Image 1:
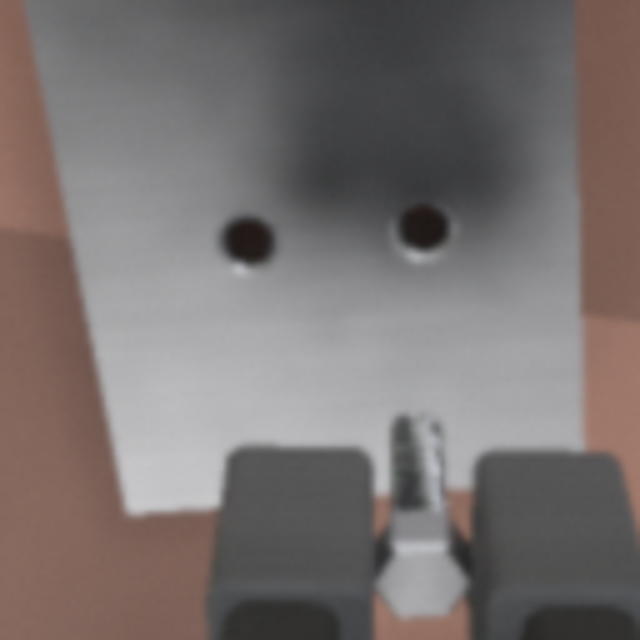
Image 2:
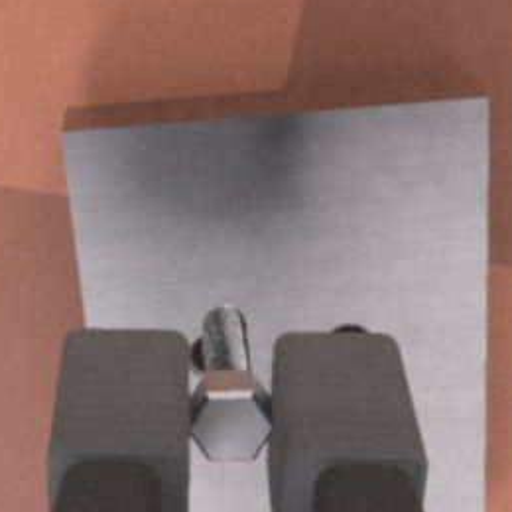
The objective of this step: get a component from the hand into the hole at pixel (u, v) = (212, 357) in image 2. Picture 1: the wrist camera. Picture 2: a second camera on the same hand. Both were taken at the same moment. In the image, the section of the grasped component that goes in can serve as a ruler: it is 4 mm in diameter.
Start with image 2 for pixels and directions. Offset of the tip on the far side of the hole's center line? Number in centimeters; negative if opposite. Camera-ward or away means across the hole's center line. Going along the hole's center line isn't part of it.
-1.02

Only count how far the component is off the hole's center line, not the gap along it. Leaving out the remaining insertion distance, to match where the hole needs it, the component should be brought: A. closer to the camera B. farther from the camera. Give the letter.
B

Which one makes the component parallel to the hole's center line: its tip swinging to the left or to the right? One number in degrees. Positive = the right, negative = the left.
0

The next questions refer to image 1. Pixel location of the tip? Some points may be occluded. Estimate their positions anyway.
(415, 430)

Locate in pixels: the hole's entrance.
(423, 230)

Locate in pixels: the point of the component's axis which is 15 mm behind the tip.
(420, 549)

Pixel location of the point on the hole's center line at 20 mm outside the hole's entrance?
(432, 357)

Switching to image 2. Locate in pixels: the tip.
(224, 324)

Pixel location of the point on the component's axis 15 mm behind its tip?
(229, 405)

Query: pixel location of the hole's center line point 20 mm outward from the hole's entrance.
(215, 463)

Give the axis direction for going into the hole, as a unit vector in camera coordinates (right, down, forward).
[0.00, -0.47, 0.88]

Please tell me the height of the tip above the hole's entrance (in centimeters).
1.31 cm

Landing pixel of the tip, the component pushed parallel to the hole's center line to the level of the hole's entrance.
(221, 263)

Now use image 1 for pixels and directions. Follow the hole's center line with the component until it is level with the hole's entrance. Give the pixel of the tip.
(411, 345)

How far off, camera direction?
10.2 mm too far from the camera.

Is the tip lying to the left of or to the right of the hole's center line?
left

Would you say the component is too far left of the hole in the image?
Yes
